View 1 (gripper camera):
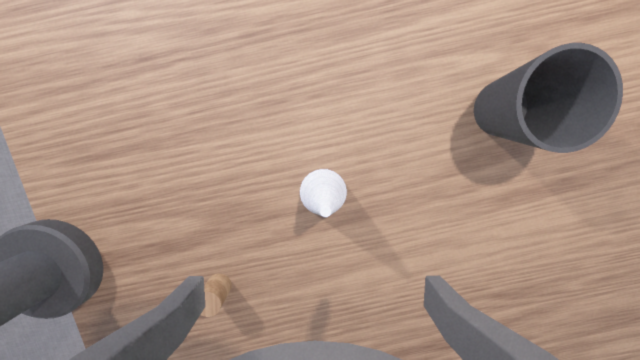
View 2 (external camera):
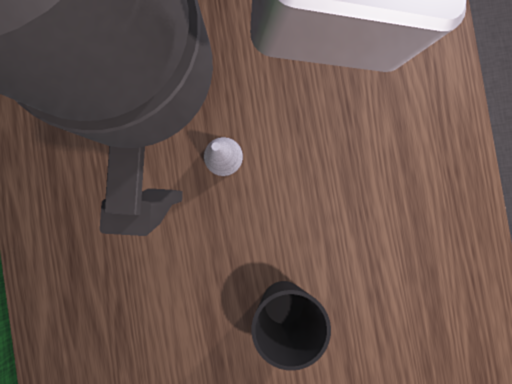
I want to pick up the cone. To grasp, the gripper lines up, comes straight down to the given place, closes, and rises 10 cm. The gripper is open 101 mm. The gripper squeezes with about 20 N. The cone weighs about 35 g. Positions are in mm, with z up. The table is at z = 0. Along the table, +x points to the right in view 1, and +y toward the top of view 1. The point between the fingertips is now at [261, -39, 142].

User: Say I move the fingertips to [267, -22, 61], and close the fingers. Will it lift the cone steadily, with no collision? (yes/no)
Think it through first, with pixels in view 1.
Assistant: Open fingertips: [253, 210] and [393, 210]
Their height above the table: 61 mm
Way in: clear.
The fingers overlap it by 6 mm from their tips.
Width at the pads: 10 mm
Once gripped, the pads press on it about 15° from head-on.
Weight: about 35 g
Center of mass: [323, 197], 0 mm horizontally from the middle of where it's gripped
The pads can hold that.
Answer: yes
